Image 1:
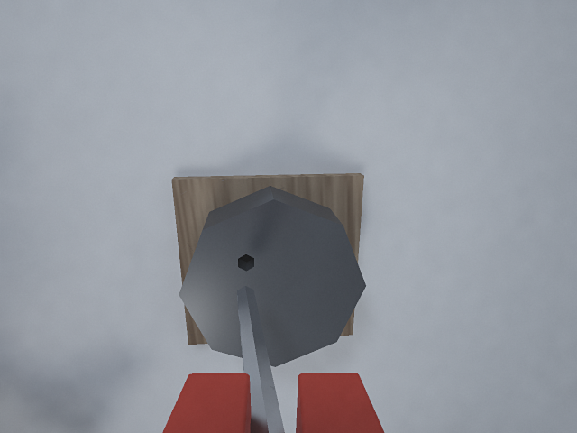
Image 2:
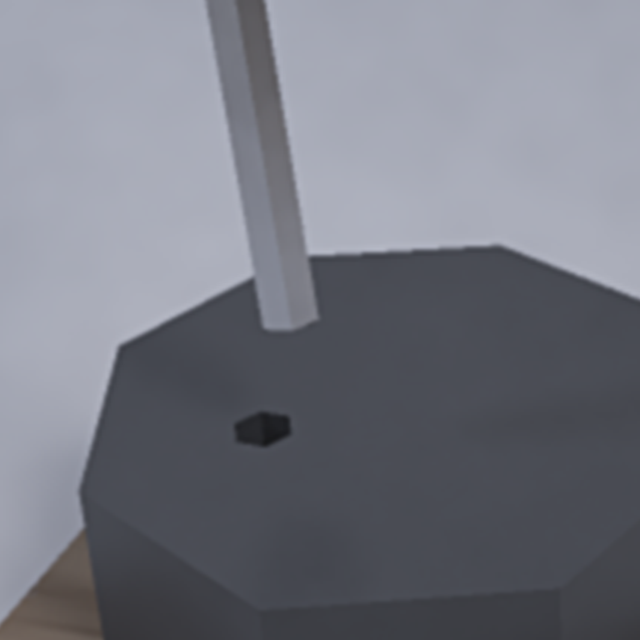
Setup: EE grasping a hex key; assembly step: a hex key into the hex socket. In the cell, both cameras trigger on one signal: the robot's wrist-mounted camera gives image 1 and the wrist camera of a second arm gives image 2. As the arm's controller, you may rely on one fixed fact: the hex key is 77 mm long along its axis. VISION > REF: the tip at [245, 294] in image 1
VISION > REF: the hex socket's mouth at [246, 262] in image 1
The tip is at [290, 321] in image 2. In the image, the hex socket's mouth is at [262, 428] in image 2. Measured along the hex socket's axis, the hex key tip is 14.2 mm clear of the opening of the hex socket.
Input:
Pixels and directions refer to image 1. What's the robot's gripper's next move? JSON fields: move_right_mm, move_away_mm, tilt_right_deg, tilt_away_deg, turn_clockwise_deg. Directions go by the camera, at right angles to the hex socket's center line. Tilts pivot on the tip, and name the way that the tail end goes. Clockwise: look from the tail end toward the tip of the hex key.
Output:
{"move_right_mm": 0.0, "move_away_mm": -4.6, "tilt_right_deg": -4, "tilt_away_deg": 7, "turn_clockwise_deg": 0}
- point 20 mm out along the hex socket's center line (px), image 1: [245, 291]
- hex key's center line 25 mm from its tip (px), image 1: [251, 333]
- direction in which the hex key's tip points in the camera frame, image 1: [-0.16, -0.18, 0.97]
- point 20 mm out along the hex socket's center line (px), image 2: [246, 263]
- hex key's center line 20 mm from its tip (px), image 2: [258, 134]
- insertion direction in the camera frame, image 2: [0.02, 0.91, 0.41]
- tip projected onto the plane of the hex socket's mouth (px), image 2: [301, 437]
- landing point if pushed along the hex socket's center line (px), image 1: [245, 274]
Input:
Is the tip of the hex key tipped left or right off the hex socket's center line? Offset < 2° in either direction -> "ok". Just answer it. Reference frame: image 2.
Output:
right
